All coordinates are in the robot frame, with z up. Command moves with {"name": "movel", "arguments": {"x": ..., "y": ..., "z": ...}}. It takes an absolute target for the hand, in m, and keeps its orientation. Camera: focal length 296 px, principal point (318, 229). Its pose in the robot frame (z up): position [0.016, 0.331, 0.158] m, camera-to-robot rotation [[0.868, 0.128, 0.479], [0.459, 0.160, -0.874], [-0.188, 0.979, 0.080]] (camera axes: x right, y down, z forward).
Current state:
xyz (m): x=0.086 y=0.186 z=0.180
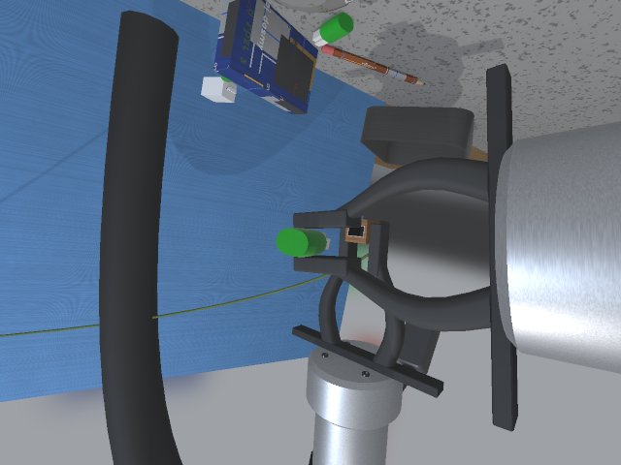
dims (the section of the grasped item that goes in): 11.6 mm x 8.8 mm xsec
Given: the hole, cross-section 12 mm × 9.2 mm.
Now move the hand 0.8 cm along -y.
{"name": "movel", "arguments": {"x": 0.086, "y": 0.178, "z": 0.180}}

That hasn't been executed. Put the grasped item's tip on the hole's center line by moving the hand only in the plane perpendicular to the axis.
{"name": "movel", "arguments": {"x": 0.087, "y": 0.189, "z": 0.172}}
